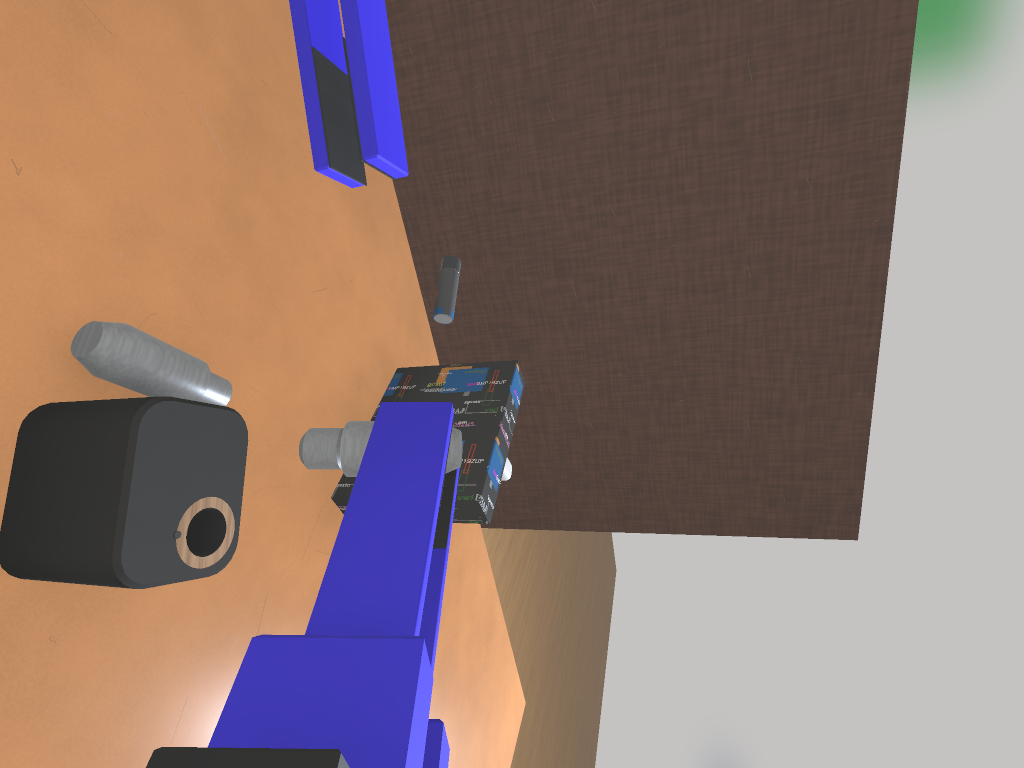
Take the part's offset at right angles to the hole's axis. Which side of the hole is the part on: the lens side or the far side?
the far side

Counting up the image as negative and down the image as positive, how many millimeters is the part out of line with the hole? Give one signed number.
-23.9 mm

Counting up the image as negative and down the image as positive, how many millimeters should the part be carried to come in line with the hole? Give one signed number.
+23.9 mm

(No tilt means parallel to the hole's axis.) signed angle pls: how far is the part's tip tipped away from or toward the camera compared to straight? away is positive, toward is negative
-16°

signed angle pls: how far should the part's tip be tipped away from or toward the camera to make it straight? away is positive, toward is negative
+16°
